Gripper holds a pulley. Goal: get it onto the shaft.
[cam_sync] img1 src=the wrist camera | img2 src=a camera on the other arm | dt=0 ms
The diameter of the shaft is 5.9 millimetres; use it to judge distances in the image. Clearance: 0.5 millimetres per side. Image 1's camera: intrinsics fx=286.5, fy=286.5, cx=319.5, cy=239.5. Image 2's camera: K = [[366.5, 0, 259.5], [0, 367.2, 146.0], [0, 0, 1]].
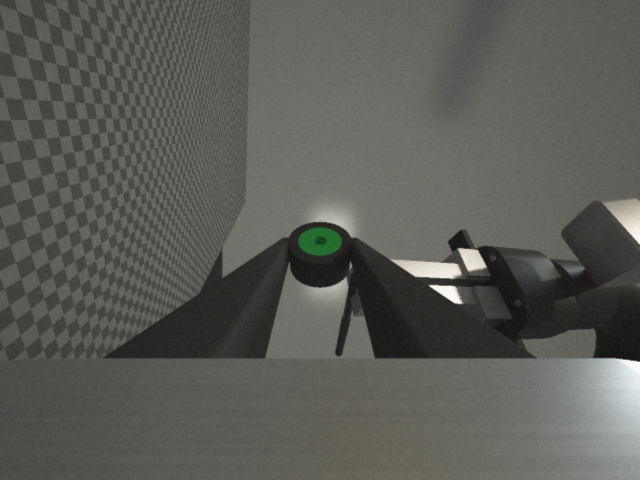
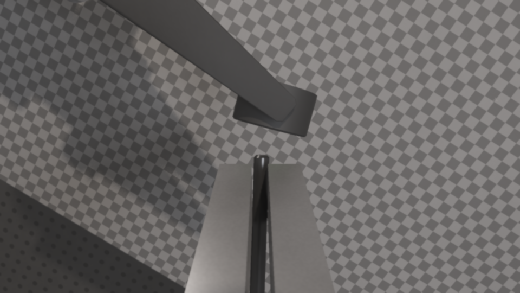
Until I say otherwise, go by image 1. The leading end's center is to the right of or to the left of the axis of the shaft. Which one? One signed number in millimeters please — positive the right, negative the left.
-20.7
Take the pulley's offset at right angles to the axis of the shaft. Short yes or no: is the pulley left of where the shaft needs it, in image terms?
Yes
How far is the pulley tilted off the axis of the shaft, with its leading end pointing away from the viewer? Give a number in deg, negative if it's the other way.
-13
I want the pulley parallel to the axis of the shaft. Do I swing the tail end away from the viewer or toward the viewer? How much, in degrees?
13° toward
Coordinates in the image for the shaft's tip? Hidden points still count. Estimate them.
(355, 275)
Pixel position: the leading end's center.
(319, 265)
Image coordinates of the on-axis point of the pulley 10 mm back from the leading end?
(319, 252)
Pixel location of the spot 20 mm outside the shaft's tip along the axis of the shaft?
(360, 256)
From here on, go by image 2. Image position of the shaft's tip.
(261, 155)
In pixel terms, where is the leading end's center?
(268, 127)
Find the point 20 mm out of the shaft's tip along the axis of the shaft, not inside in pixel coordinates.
(263, 101)
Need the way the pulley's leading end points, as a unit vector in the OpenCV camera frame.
[-0.25, 0.96, 0.08]
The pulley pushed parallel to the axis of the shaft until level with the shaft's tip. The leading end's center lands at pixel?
(268, 150)
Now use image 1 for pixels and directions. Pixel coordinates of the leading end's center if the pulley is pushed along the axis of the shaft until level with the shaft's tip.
(319, 274)
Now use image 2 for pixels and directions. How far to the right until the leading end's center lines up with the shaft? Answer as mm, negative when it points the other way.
-2.5
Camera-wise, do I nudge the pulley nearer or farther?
nearer
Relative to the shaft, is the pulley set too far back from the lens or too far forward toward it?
Too far back from the lens, 20.7 mm.
